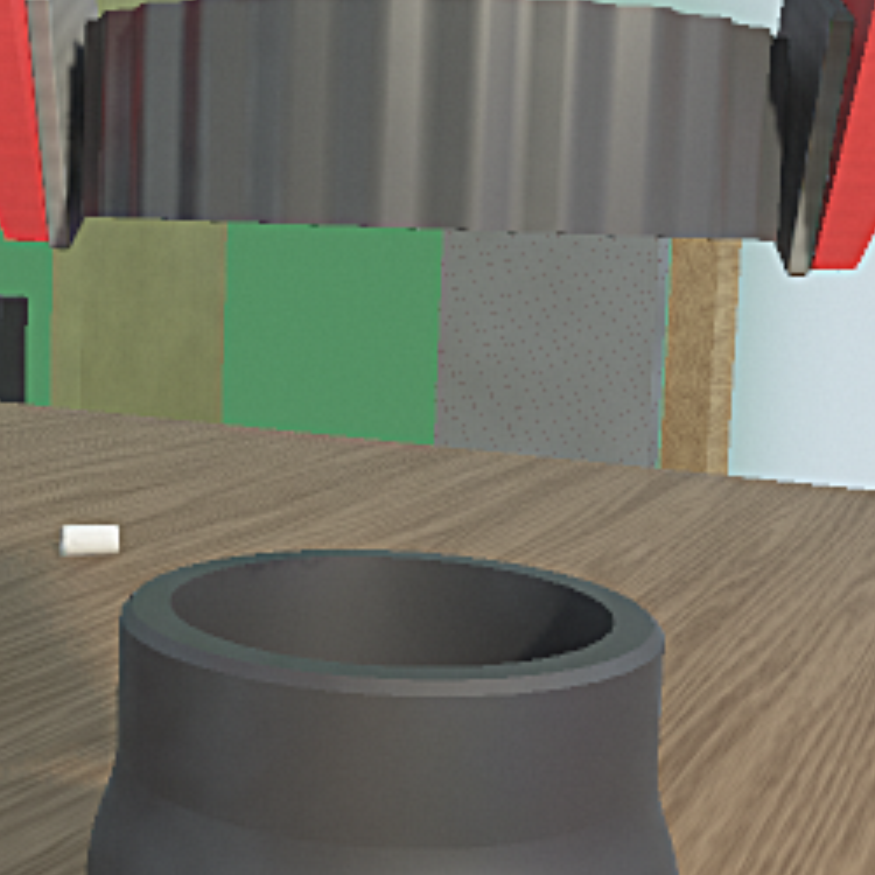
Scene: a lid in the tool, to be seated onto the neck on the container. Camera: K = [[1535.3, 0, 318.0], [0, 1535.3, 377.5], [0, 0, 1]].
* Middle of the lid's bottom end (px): (424, 228)
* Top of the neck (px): (390, 604)
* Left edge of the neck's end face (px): (135, 591)
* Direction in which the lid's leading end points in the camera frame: [-0.04, 0.99, 0.10]
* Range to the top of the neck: 13.7 cm
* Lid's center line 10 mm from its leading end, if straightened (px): (429, 99)
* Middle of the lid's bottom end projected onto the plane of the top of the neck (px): (407, 640)

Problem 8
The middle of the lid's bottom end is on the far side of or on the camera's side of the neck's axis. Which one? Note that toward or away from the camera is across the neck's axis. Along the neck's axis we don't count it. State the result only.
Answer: Camera's side

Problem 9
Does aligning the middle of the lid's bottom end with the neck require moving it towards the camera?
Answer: No

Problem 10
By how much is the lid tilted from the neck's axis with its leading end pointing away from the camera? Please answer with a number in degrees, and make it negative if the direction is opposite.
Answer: 0.0
